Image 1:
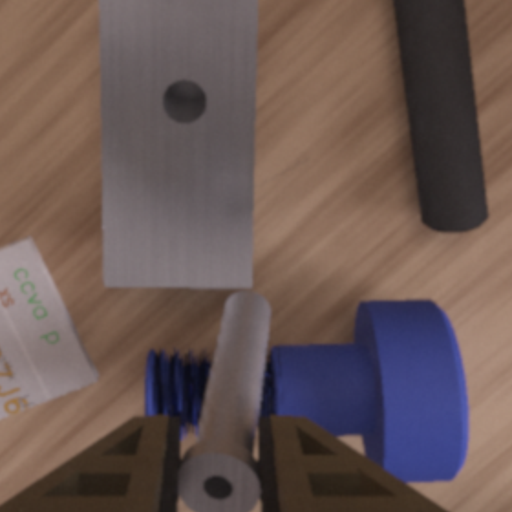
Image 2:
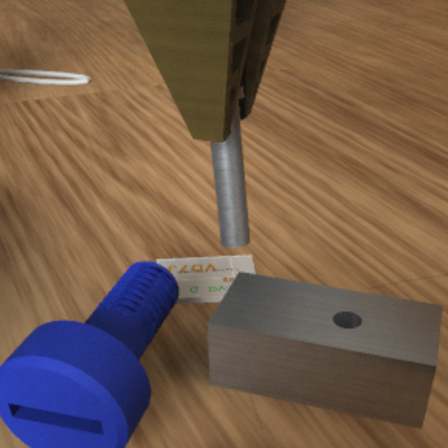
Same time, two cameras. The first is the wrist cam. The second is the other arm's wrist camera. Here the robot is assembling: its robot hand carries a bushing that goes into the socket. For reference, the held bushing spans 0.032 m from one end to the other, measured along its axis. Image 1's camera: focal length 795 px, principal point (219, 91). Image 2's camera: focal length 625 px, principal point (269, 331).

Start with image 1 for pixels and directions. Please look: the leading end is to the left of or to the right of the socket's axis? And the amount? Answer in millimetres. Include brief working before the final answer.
Leading end at (247, 310), socket at (184, 101)
Gap along the axis ≈ 22.1 mm
Pushed straight in, it lands at (243, 249)
Its miss has a component of 61.5 px to the right
Scale that way ≈ 6.14 px/mm
Offset = 61.5 / 6.14 = 10.0 mm
=> 10.0 mm right
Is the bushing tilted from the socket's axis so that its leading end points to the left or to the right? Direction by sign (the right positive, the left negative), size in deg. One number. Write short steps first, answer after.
Leading end at (247, 310)
30 mm back along its center line: (219, 475)
If it were straight, that would be at (257, 446)
The difference has a component of 37.0 px to the left
At about 9.77 px/mm, that's 37.0 / 9.77 = 3.8 mm
Its back end leans asin(3.8 / 30) = 7° that way, so its leading end points to the right
=> 7
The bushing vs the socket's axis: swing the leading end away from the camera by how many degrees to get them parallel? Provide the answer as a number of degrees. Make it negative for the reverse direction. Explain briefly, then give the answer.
Leading end at (247, 310)
30 mm back along its center line: (219, 475)
If it were straight, that would be at (257, 446)
The difference has a component of 33.4 px further from the camera
At about 8.74 px/mm, that's 33.4 / 8.74 = 3.8 mm
Its back end leans asin(3.8 / 30) = 7° that way, so its leading end points nearer to the camera
=> 7
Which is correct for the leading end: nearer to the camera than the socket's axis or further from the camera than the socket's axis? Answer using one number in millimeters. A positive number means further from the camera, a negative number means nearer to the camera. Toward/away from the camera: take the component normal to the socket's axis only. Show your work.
Image 1: leading end at (247, 310), socket at (184, 101)
Image 2: leading end at (235, 242), socket at (347, 320)
Let g be the gap along the axis, d the offset away from image 1's camera, and s the offset to the right in image 1
s ≈ 10.0 mm
In image 1 it looks 26.5 mm out along the axis: 0.21 g + 0.96 d - 0.19 s = 26.5
In image 2 it looks 13.9 mm out along the axis: 0.82 g + 0.07 d - 0.57 s = 13.9
Solving: g = 21.8 mm, d = 24.8 mm
=> 24.8
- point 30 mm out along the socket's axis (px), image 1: (174, 150)
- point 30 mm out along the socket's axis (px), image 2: (360, 205)
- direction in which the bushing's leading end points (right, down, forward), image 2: [0.07, 0.88, 0.47]
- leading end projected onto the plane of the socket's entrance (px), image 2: (236, 324)
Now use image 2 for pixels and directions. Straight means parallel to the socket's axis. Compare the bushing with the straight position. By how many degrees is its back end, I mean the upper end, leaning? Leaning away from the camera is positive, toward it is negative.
+9°
